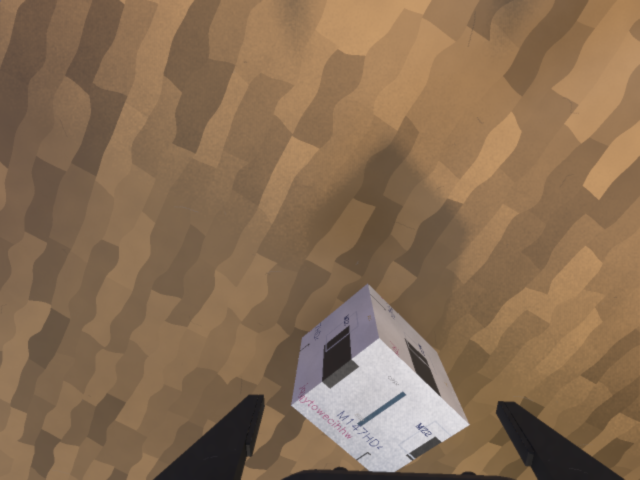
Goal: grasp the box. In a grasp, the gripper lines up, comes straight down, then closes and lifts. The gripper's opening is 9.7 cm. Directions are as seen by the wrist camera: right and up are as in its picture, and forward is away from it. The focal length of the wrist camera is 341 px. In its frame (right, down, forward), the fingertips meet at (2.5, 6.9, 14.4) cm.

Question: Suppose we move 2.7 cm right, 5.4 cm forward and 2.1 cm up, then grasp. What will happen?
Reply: It slips out as the fingers close.
